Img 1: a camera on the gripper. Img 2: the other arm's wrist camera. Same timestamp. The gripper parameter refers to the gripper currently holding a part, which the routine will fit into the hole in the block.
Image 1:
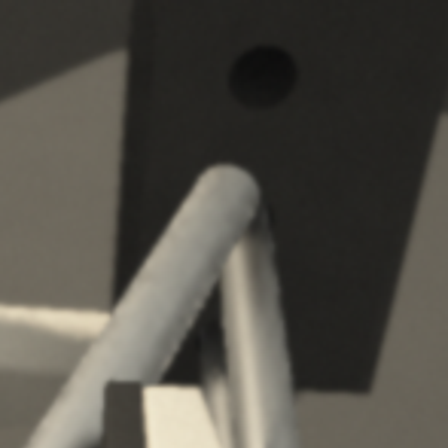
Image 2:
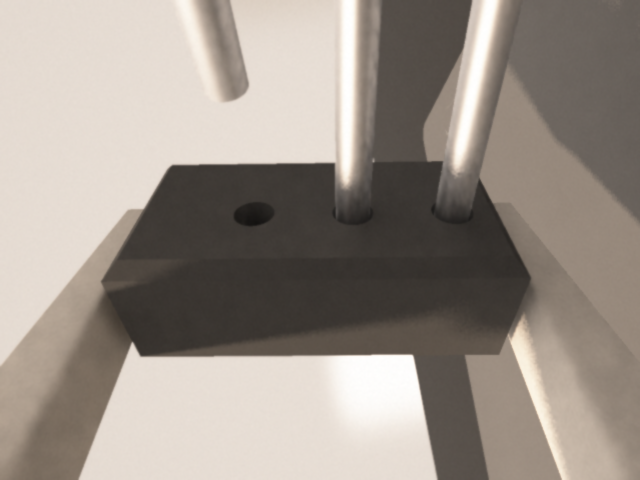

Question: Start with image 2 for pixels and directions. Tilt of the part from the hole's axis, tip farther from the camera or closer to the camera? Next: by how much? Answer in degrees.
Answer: farther, 19 degrees
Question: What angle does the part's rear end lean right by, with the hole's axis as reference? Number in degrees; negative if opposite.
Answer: -5
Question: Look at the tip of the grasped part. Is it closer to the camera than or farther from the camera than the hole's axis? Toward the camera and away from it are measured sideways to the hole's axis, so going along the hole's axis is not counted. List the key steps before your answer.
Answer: Image 2: tip at [226, 86], hole at [254, 213]
Image 1: tip at [227, 195], hole at [262, 78]
Let g be the gap along the axis, d the offset away from image 2's camera, and s the offset to the right in image 2
s ≈ -0.9 mm
In image 2 it looks 15.9 mm out along the axis: 0.82 g + 0.58 d = 15.9
In image 1 it looks -4.5 mm across the axis (right is positive): 1.0 d - 0.03 s = -4.5
Solving: g = 22.6 mm, d = -4.5 mm
Answer: closer
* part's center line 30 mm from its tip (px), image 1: [109, 389]
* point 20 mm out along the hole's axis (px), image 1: [278, 178]
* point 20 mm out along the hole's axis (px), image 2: [234, 94]
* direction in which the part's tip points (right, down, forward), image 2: [0.03, 0.51, 0.86]
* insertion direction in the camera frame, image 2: [0.02, 0.76, 0.65]
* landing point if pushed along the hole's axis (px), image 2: [251, 230]
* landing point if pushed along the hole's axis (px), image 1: [216, 79]
